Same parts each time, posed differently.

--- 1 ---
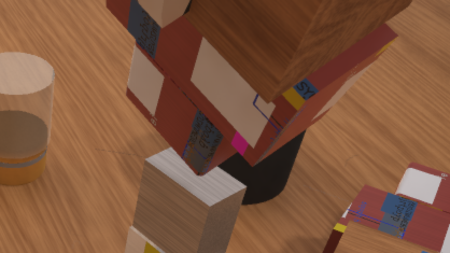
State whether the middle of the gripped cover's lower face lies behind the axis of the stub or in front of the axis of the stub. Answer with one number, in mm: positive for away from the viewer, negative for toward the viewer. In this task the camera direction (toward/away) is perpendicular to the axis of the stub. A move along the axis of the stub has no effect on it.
-2

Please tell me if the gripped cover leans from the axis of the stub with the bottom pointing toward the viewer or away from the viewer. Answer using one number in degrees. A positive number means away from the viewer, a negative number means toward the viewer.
+26
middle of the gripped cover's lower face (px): [191, 113]
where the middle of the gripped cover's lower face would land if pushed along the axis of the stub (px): [177, 172]

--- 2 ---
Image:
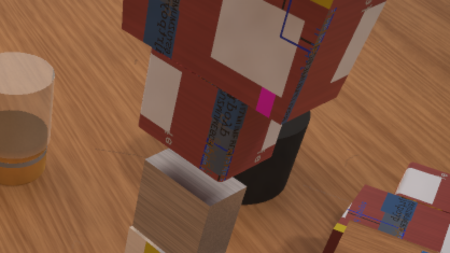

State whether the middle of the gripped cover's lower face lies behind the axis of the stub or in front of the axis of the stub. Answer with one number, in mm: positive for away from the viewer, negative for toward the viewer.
0

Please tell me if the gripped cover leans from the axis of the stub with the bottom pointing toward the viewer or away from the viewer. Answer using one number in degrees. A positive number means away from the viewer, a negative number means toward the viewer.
0
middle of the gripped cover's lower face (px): [203, 140]
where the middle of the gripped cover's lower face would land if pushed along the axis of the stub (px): [195, 172]

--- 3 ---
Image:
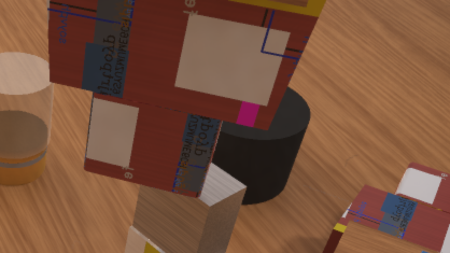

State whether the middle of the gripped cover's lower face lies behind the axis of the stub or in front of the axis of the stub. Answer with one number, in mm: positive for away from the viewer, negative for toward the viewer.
-9

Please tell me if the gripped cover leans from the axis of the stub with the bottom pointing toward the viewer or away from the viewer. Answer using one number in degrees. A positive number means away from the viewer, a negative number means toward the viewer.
0
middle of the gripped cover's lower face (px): [148, 162]
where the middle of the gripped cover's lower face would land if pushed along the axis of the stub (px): [144, 184]

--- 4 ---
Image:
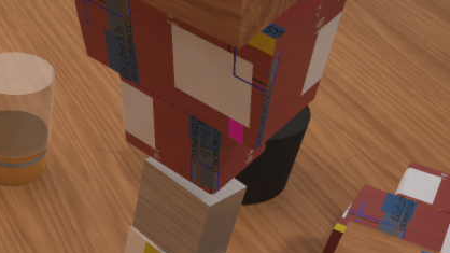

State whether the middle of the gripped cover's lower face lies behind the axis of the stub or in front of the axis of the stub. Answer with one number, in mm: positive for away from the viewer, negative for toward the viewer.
-4

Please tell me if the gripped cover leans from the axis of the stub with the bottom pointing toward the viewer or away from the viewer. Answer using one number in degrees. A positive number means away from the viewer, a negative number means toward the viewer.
+14
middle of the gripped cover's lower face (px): [193, 144]
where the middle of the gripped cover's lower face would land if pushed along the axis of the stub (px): [184, 180]

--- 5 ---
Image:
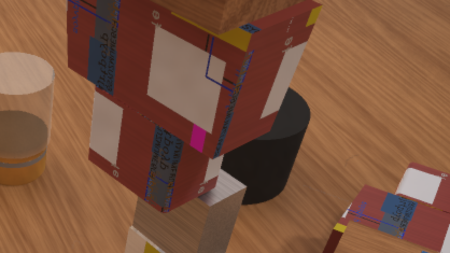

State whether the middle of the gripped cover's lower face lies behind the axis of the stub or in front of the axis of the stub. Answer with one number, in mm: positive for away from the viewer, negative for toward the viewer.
-5

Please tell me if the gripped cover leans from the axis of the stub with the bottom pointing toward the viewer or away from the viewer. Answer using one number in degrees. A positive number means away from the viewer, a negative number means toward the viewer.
-1
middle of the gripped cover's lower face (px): [150, 172]
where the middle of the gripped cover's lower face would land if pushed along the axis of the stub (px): [150, 174]

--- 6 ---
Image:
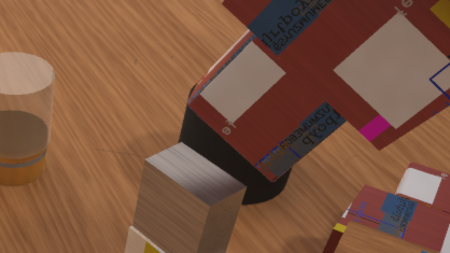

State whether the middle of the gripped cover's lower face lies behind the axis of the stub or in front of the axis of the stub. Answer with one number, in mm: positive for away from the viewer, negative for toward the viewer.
+5
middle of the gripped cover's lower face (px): [234, 130]
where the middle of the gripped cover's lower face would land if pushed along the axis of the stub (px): [223, 167]
